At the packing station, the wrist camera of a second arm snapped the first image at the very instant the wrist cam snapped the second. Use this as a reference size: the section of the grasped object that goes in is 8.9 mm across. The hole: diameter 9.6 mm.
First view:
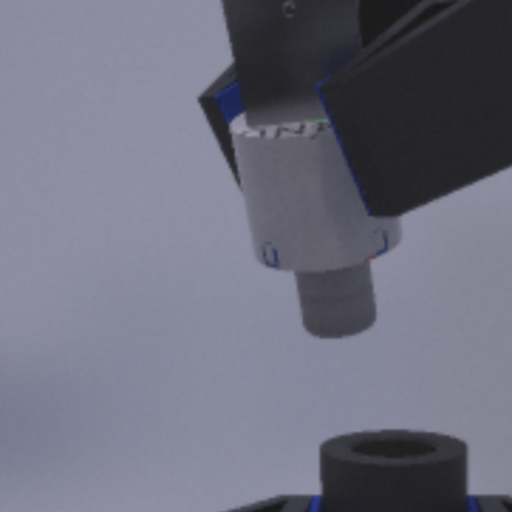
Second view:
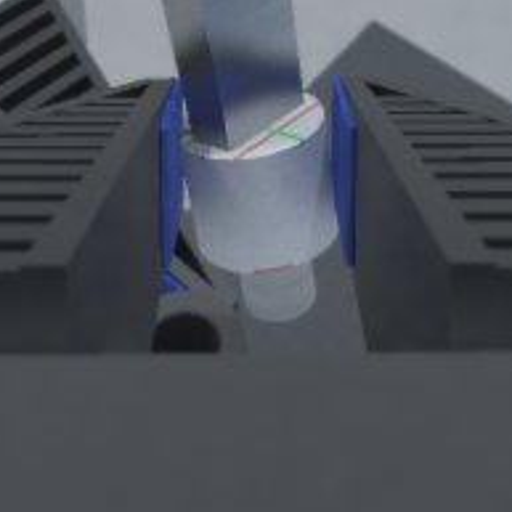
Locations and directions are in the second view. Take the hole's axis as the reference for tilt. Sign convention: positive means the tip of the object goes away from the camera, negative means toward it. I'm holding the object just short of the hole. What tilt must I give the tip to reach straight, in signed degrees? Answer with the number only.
17

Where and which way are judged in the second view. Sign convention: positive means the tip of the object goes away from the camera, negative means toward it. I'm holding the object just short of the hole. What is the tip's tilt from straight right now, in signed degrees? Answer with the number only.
-17

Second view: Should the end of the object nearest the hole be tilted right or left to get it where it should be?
left

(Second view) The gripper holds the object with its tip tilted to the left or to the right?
The tip is tilted to the right.

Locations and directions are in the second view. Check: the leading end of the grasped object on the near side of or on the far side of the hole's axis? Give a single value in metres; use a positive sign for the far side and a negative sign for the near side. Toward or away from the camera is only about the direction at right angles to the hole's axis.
-0.0031
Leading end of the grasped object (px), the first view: (340, 323)
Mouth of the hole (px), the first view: (394, 446)
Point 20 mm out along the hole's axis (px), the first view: (394, 265)
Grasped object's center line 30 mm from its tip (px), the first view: (301, 66)
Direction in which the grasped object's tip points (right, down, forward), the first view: [0.12, 0.87, 0.49]
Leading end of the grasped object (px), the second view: (280, 299)
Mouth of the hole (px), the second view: (184, 341)
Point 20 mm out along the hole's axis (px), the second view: (176, 242)
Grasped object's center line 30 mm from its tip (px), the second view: (243, 82)
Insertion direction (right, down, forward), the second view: [0.00, 0.80, 0.60]
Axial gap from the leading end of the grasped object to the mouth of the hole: 0.0123 m
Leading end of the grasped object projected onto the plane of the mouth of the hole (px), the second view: (280, 358)
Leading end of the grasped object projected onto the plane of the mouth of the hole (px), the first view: (341, 424)
